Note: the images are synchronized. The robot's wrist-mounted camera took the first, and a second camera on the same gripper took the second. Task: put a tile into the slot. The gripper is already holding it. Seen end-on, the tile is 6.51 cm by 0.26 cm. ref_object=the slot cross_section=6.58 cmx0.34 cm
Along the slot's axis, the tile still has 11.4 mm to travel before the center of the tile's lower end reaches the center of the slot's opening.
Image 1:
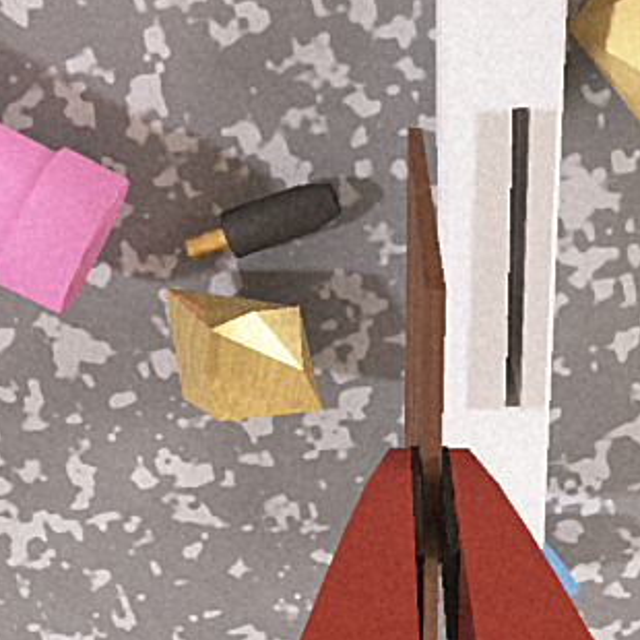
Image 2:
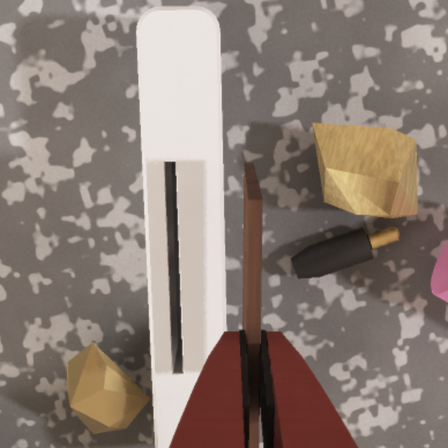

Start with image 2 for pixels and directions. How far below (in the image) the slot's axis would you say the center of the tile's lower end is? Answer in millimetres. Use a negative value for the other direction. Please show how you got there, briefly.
Leading end at (247, 275), slot at (174, 271)
Gap along the axis ≈ 11.4 mm
Pushed straight in, it lands at (246, 267)
Its miss has a component of 3.1 px up in the image
Scale that way ≈ 3.22 px/mm
Offset = 3.1 / 3.22 = 1.0 mm
Answer: -1.0
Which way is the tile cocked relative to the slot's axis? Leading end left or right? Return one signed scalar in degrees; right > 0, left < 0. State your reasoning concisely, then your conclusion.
Leading end at (247, 275)
50 mm back along its center line: (249, 319)
If it were straight, that would be at (253, 319)
The difference has a component of 3.8 px left
At about 4.3 px/mm, that's 3.8 / 4.3 = 0.9 mm
Its tail end leans asin(0.9 / 50) = 1° that way, so its leading end points right
Answer: 1
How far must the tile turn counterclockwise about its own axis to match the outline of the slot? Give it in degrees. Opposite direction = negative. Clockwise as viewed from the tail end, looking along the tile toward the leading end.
1
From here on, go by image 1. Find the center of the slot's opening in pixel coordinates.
(516, 266)
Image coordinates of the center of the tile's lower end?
(412, 289)
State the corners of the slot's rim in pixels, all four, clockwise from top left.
(512, 108), (529, 107), (520, 407), (505, 407)
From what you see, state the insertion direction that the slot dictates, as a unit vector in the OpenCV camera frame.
[-0.01, -0.44, 0.90]
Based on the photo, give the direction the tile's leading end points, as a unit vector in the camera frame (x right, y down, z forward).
[-0.03, -0.44, 0.90]
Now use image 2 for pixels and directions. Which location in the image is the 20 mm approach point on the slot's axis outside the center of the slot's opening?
(170, 285)
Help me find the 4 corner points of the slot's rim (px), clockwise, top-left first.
(164, 161), (175, 161), (183, 373), (172, 373)
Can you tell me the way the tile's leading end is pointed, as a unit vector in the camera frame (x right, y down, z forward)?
[0.00, -0.24, 0.97]
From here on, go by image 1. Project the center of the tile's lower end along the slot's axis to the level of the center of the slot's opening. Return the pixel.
(412, 271)
